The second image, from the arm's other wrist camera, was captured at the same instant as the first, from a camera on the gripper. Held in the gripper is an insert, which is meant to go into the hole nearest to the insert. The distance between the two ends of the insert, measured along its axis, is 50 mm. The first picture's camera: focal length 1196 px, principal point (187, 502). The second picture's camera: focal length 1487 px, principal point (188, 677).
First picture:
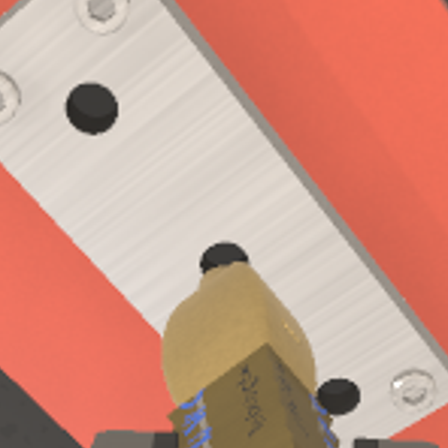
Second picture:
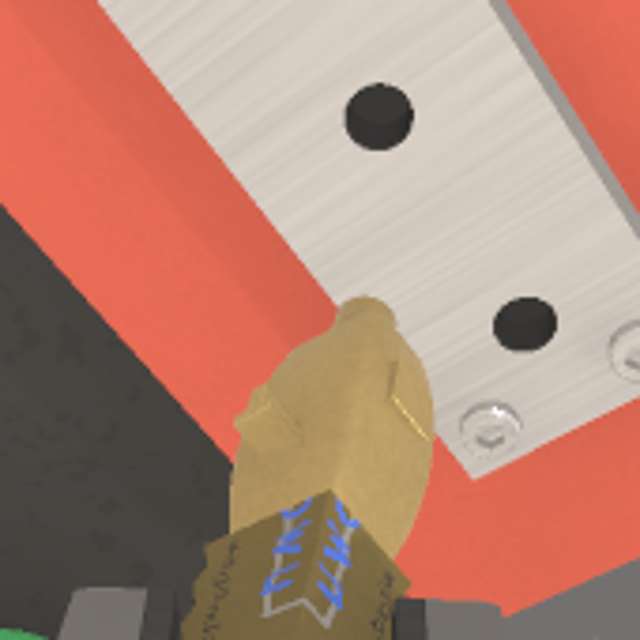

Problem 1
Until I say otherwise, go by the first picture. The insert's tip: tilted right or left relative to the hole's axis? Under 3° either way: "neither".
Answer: Left
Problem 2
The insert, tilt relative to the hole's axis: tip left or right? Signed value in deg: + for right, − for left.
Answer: -5
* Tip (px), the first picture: (221, 287)
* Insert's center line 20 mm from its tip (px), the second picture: (331, 466)
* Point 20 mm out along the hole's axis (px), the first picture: (225, 338)
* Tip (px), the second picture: (366, 321)
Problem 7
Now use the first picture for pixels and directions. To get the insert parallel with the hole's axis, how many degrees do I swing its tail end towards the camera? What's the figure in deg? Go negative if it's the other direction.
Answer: -5
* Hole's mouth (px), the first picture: (224, 264)
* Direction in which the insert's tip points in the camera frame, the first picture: [-0.06, -0.55, 0.83]
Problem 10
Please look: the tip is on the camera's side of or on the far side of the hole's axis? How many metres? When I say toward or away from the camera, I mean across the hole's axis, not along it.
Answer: 0.0086 m to the camera's side
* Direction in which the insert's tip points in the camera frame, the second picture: [0.22, -0.75, 0.63]
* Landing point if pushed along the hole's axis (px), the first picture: (221, 206)
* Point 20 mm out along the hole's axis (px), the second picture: (368, 217)
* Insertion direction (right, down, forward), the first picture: [0.02, -0.62, 0.79]
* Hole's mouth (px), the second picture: (378, 117)
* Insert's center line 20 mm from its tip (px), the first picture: (238, 363)
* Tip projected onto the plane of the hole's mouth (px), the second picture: (377, 201)
